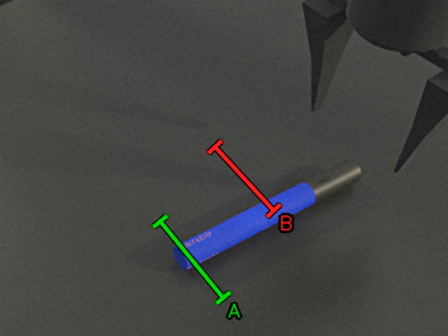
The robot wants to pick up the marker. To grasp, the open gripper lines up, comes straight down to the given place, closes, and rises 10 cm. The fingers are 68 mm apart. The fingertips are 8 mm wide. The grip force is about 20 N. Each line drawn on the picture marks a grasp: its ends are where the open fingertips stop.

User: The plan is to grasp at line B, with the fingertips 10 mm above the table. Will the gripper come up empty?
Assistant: Yes
